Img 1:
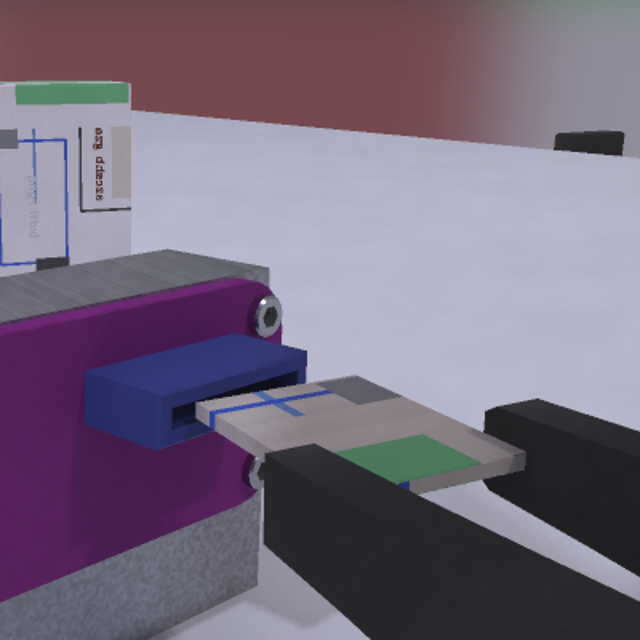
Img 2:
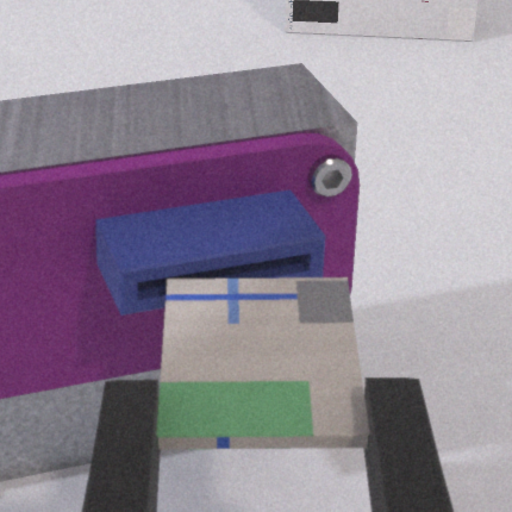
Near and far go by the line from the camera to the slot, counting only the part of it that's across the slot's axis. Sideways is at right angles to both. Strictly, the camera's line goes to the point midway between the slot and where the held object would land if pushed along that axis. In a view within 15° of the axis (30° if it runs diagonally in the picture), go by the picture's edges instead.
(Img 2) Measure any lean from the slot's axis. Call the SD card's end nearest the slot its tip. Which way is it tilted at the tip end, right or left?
right
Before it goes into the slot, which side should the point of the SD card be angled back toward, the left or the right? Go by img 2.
It should be angled back toward the left.
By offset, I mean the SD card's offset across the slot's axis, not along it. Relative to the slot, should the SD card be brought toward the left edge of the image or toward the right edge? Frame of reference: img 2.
It should be brought toward the left edge.
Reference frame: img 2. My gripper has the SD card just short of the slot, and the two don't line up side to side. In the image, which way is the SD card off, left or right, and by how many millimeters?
Right, 3.1 mm
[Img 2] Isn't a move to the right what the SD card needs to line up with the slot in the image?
No
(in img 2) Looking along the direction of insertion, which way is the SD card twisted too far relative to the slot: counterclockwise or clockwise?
counterclockwise
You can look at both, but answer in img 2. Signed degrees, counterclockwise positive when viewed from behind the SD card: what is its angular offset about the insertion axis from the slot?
+2
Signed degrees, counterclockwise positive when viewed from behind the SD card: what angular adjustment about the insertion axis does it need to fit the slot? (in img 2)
-2
